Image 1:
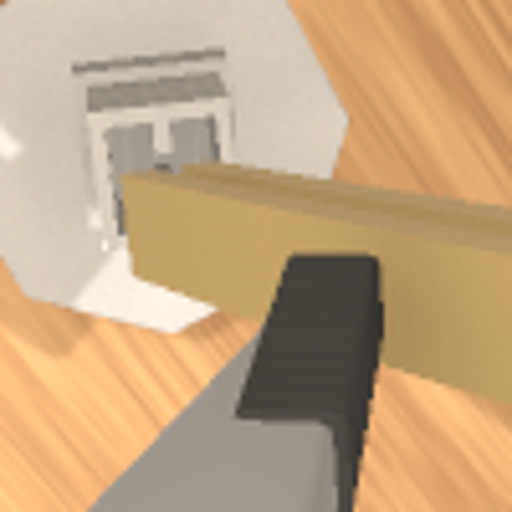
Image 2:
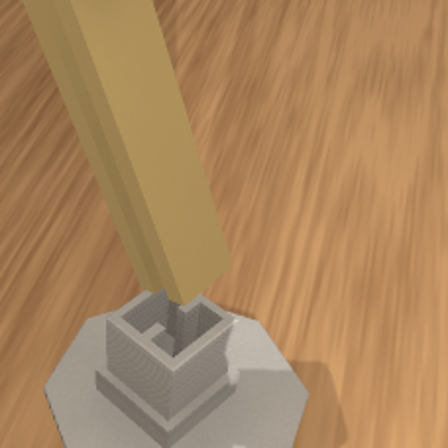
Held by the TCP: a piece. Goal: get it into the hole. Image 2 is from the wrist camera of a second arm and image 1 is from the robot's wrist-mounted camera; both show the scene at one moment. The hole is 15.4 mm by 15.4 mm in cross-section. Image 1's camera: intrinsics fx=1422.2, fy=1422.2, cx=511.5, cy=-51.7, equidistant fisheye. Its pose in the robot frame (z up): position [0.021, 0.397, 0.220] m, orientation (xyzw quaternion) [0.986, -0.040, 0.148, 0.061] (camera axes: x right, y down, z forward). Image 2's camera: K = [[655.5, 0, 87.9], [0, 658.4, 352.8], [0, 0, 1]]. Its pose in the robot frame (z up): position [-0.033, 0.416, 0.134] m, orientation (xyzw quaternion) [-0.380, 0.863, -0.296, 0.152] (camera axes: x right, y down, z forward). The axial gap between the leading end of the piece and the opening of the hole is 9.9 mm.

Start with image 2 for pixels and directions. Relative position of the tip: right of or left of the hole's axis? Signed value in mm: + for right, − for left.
2
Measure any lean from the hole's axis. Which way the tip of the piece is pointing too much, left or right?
It points too much to the right.
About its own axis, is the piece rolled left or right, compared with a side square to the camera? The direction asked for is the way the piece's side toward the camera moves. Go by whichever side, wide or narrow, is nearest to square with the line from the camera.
right
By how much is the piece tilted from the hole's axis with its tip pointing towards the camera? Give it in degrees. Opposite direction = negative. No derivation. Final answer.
9.4
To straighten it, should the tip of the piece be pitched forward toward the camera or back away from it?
The tip should be pitched back away from the camera.
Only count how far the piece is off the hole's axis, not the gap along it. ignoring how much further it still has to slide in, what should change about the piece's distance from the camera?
make it closer
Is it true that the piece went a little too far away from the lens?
Yes
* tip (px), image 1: (172, 217)
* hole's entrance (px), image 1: (166, 175)
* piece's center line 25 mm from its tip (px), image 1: (263, 241)
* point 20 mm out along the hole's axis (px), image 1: (176, 217)
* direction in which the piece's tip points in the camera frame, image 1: [-0.63, 0.05, 0.78]
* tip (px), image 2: (186, 277)
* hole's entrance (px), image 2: (171, 317)
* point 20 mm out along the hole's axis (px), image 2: (178, 246)
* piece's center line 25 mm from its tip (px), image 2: (146, 166)
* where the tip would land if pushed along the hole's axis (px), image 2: (182, 310)
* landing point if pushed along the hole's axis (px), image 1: (167, 197)
